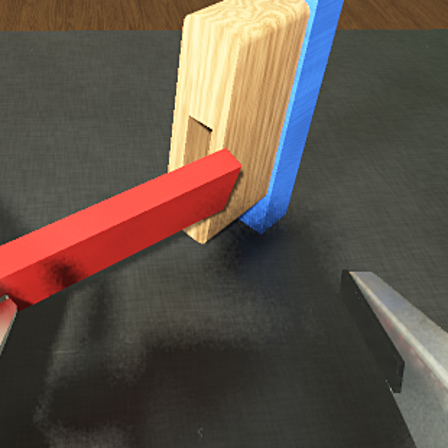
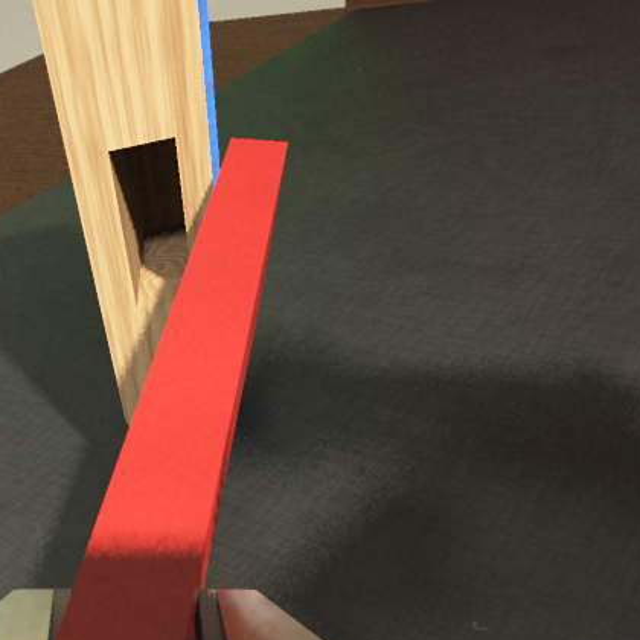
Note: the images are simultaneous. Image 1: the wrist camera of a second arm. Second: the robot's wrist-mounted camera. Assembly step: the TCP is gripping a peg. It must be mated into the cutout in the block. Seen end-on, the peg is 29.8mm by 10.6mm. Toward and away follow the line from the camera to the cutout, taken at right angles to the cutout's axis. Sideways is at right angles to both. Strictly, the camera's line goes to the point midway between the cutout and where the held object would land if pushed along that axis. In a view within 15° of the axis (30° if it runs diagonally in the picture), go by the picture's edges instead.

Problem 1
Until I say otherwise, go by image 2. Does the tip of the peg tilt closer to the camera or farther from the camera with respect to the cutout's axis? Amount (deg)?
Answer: Closer, 2 degrees
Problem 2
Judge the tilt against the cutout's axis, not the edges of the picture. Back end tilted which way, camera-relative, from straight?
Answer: Away from the camera.
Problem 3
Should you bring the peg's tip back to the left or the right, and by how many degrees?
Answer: The left, 10°
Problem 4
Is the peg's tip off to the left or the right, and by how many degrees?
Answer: The right, 10°
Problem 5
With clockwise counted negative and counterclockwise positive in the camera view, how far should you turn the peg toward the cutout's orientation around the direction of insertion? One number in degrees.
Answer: +12°
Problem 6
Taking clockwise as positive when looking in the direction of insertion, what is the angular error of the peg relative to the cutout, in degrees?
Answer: 12°
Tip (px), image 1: (226, 178)
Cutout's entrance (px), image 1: (196, 151)
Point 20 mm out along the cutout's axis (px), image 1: (164, 171)
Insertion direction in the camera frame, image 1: [0.72, -0.36, 0.60]
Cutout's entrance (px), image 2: (154, 230)
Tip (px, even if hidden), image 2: (248, 220)
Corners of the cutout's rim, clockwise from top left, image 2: (108, 151), (175, 136), (194, 299), (136, 309)
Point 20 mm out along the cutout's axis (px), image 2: (151, 270)
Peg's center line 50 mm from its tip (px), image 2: (213, 354)
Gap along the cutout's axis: 2.9 mm
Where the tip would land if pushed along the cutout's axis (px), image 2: (247, 215)
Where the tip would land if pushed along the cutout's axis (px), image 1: (230, 175)
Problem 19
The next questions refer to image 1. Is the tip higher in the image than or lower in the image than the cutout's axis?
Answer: Lower
